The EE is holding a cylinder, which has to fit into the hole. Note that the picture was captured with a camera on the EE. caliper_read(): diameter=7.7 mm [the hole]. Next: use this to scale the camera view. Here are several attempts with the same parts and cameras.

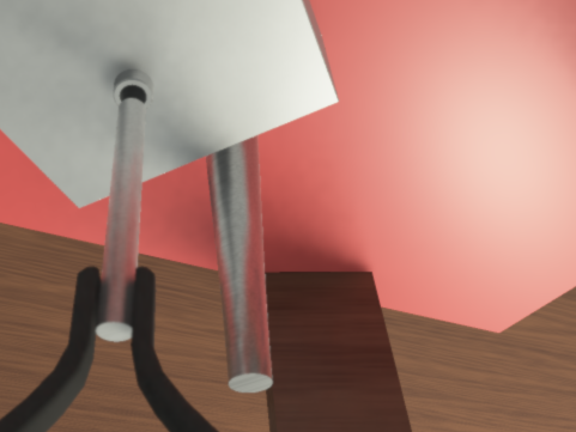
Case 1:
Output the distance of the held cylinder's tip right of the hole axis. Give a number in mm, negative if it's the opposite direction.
0.0

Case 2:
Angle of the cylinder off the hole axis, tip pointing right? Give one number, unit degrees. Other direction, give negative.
0

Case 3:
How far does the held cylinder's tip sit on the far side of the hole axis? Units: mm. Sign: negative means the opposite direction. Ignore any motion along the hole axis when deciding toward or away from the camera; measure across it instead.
-2.2
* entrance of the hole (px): (133,96)
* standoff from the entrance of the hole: 8.9 mm

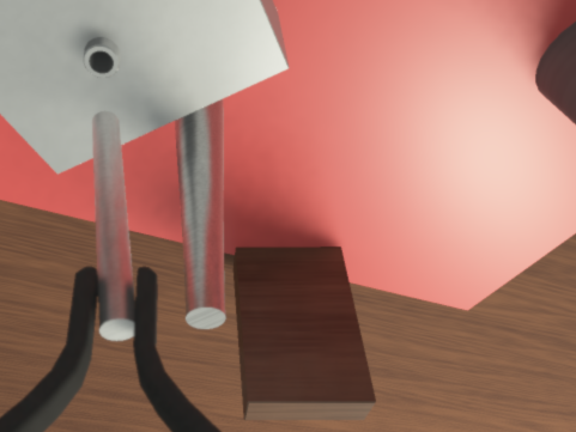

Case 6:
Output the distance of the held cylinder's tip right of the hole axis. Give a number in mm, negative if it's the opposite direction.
+3.5

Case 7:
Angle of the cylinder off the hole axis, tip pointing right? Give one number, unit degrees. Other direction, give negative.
-6

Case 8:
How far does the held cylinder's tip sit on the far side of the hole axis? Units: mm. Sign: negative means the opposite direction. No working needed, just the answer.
-3.0
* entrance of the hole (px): (101,62)
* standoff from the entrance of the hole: 32.7 mm

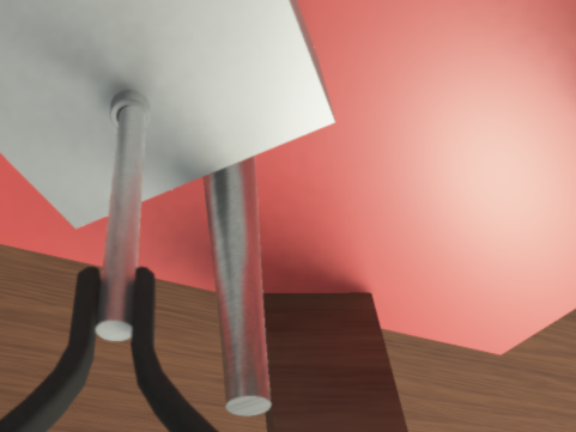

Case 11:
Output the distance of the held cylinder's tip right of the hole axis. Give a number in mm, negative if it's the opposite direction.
+0.8

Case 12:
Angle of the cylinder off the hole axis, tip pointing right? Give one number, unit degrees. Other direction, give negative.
0

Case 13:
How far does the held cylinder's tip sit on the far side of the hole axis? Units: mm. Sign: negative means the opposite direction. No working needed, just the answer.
-3.2
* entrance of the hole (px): (129,117)
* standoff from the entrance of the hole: 4.4 mm

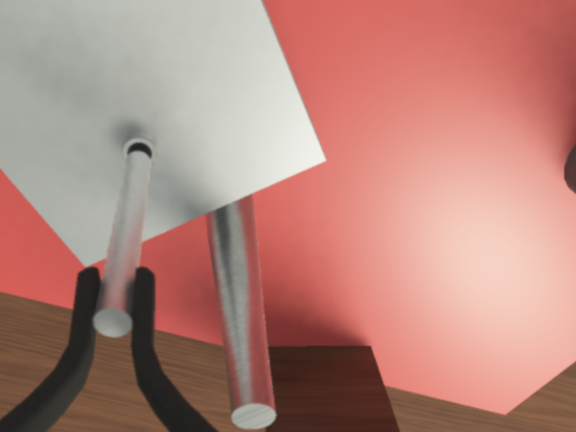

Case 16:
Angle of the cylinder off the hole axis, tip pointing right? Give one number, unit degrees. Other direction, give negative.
+1

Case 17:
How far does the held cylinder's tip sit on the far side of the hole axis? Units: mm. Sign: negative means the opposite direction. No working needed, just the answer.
-3.6
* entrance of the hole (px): (139,153)
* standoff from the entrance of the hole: 12.1 mm

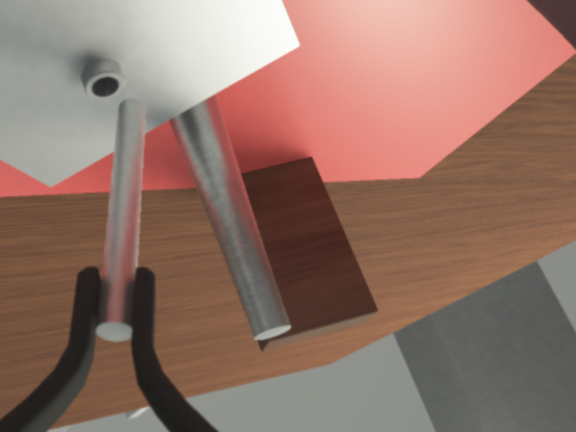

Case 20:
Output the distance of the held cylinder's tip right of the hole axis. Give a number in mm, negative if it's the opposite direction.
+5.1

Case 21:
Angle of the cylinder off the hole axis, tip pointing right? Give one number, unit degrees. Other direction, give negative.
+14

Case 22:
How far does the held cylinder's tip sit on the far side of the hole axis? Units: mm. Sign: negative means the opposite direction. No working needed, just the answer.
+1.5
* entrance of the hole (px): (105,87)
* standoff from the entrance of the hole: 8.5 mm
